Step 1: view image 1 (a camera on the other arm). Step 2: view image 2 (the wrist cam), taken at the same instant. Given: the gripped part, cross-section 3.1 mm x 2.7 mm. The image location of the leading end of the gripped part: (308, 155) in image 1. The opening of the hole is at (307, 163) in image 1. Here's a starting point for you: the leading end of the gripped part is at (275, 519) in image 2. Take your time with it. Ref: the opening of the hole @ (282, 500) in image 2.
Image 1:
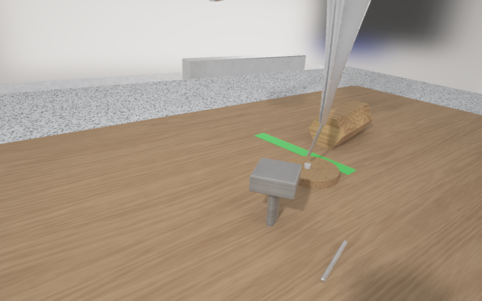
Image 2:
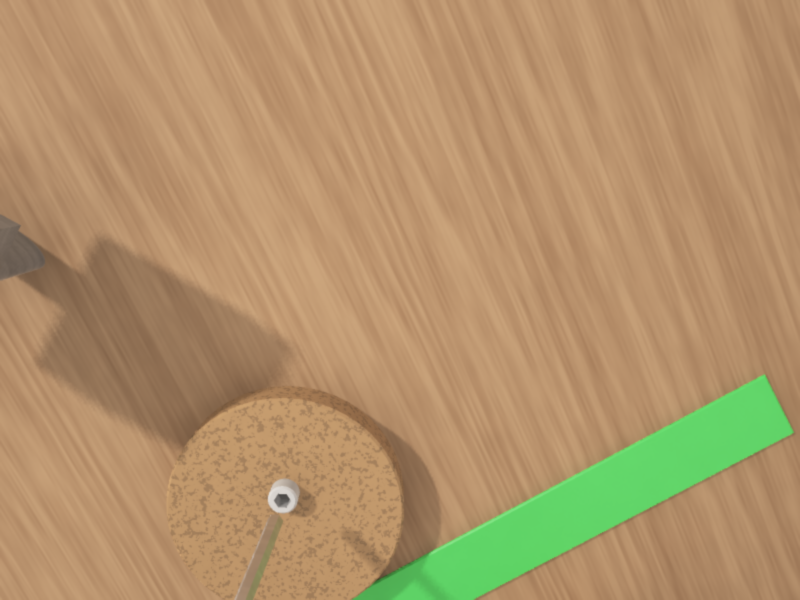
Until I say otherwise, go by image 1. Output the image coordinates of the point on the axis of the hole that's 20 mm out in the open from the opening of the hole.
(310, 144)
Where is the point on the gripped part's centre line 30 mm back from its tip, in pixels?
(321, 126)
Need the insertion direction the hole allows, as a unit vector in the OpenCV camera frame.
[-0.04, 0.91, 0.41]
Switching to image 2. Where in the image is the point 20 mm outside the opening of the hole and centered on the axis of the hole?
(264, 554)
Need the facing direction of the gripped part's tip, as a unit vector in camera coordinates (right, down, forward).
[0.11, -0.40, 0.91]
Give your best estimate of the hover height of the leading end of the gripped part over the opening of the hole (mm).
8.5 mm
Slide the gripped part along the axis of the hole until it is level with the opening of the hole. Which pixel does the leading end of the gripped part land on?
(282, 498)
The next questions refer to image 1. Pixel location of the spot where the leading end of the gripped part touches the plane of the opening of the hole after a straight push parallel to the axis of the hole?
(307, 163)
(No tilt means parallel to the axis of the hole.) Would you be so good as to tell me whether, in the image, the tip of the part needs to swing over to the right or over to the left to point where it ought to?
It needs to swing 14° over to the right.
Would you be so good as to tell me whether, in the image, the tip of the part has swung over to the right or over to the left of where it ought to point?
It has swung 14° over to the left.
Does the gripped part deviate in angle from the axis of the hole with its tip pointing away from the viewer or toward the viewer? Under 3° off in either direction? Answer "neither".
neither
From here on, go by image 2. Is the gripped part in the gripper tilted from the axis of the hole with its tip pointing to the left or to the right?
right
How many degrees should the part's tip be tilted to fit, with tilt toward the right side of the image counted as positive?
-3°
